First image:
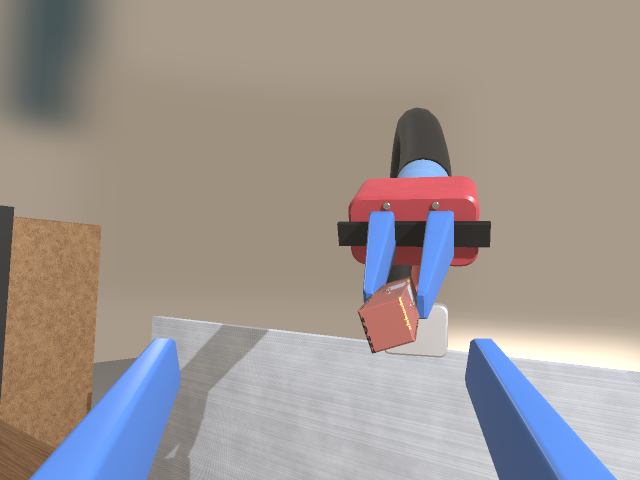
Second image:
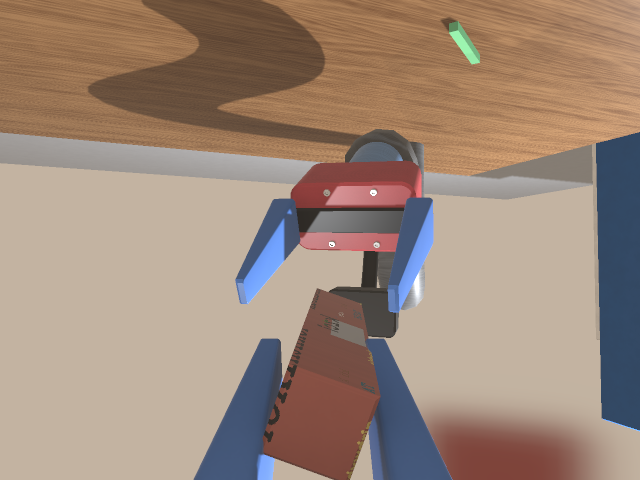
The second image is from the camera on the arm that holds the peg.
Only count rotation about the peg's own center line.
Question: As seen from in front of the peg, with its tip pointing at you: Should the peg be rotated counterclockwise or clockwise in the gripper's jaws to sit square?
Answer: Clockwise

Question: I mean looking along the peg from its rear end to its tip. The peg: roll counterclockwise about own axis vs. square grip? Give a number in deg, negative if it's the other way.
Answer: -19
